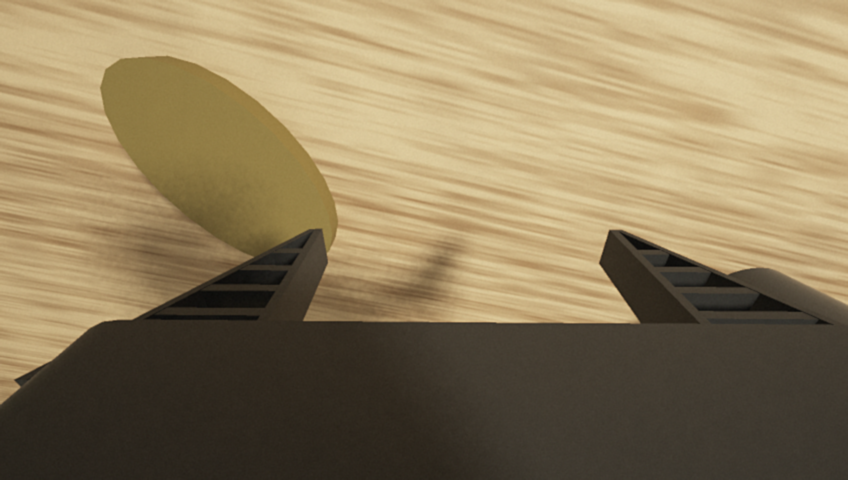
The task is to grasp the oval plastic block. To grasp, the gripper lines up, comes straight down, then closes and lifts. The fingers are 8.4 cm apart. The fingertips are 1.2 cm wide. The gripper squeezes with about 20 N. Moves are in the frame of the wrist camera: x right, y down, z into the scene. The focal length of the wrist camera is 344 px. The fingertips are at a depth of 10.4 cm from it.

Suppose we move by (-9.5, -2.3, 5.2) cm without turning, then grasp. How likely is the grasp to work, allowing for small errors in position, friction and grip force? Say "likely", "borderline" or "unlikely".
borderline

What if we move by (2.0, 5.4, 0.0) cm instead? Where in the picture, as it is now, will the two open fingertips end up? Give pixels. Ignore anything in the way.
(391, 424) and (670, 427)

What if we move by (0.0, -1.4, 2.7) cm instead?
(345, 207) and (567, 207)

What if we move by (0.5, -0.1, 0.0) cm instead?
(342, 241) and (620, 242)

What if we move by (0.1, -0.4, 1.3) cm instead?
(340, 234) and (588, 235)

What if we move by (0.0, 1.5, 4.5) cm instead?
(354, 278) and (549, 279)

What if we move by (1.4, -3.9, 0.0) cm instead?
(372, 118) and (651, 117)

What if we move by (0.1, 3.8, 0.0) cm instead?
(328, 370) and (607, 373)

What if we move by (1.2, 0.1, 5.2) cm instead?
(385, 245) and (570, 246)
